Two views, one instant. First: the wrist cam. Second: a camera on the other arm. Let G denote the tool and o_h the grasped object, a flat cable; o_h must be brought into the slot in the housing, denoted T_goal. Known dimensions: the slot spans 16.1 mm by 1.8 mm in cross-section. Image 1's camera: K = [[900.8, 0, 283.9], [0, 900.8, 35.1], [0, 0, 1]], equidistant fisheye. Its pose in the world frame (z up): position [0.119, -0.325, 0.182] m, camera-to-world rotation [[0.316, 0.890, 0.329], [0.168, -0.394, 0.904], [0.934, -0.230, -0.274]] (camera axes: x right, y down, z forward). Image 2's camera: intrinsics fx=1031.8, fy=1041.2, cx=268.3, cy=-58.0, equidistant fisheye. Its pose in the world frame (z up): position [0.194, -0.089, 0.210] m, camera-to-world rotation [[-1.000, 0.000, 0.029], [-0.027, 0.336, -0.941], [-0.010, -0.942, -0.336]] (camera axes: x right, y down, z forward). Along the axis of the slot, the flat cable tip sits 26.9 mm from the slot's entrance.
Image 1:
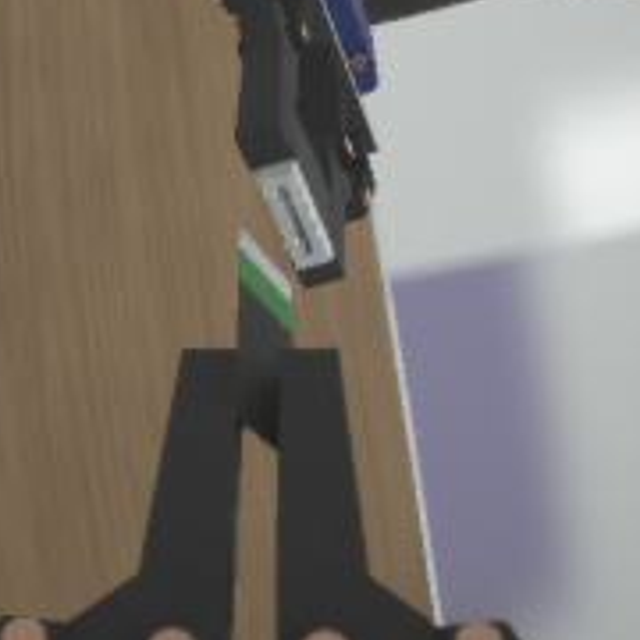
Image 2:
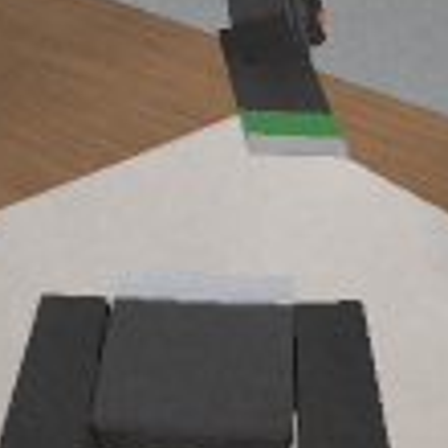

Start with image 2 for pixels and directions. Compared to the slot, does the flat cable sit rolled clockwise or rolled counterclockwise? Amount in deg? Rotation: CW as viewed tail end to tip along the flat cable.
10° counterclockwise
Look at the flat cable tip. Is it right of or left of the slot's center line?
right
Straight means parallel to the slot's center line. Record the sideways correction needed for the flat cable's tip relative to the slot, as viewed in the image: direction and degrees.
Left, 12°
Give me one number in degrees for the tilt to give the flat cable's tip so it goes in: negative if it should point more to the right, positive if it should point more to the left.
+12°
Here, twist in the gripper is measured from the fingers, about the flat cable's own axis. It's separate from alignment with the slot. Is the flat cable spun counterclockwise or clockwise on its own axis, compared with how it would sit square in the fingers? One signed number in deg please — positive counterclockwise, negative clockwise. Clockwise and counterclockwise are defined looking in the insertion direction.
29
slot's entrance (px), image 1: (295, 222)
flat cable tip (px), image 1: (266, 258)
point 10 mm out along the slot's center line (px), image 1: (293, 253)
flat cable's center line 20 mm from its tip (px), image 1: (266, 361)
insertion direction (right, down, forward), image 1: [0.04, -0.36, 0.93]
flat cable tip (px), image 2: (299, 154)
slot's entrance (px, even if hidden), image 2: (207, 289)
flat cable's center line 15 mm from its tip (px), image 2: (279, 94)
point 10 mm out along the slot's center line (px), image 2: (212, 234)
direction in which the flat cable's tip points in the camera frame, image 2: [0.18, 0.44, -0.88]
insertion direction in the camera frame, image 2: [-0.03, 0.46, -0.89]
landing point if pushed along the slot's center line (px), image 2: (299, 291)
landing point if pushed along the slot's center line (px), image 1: (275, 173)
